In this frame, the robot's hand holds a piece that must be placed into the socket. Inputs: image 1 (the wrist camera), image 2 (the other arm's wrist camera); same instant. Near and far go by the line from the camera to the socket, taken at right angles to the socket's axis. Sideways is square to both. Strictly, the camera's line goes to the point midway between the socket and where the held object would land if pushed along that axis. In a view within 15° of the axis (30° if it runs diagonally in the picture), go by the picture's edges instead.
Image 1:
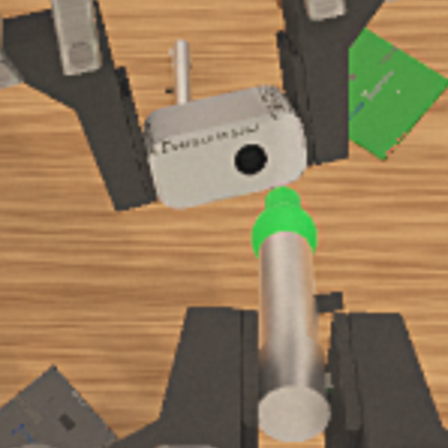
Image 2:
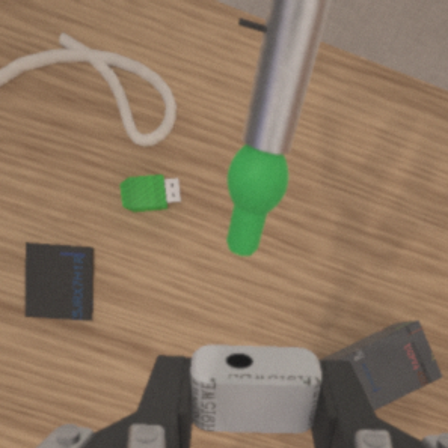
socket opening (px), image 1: (250, 159)
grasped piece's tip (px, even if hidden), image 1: (282, 199)
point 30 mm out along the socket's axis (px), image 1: (281, 231)
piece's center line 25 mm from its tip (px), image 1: (286, 277)
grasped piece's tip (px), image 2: (240, 250)
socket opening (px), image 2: (239, 360)
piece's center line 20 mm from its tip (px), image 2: (268, 135)
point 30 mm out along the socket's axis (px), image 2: (245, 236)
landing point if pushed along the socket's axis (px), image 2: (235, 374)
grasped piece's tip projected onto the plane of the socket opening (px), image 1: (251, 132)
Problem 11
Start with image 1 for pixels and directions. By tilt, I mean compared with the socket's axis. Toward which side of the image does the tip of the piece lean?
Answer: Right
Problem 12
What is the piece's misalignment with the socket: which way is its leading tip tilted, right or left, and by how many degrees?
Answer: Right, 10 degrees
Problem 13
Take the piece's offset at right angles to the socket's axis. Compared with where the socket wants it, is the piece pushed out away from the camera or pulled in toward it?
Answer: Pulled in
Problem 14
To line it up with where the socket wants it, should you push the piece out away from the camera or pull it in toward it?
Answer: Push out
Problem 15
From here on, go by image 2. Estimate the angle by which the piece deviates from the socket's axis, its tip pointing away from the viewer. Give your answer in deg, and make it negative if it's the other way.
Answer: 0
